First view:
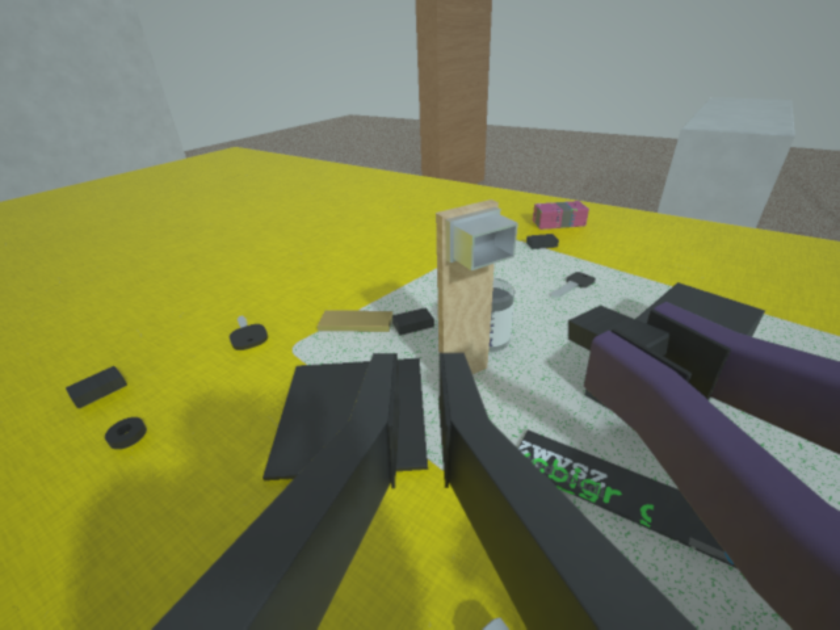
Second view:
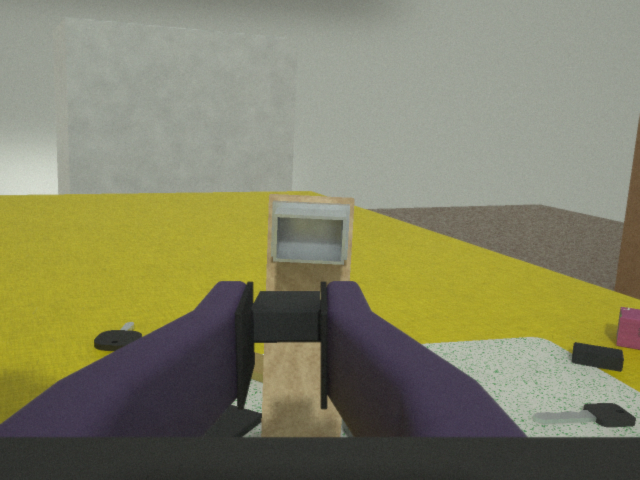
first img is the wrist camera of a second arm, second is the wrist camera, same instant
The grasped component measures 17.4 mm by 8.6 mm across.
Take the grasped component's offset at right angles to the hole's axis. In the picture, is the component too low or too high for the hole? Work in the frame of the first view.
It's too low in the picture.

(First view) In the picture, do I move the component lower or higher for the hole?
Move it higher in the picture.

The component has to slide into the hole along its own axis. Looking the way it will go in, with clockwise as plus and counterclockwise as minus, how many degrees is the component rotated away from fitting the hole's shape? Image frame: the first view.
-3°

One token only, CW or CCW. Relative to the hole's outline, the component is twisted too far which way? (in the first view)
CCW

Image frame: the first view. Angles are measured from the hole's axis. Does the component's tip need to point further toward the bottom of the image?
No

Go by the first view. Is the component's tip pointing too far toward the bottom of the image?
Yes

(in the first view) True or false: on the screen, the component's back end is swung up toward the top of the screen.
True

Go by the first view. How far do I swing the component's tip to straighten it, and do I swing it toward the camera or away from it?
4°, toward the camera

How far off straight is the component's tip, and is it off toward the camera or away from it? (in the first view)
4°, away from the camera

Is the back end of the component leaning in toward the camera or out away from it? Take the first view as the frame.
toward
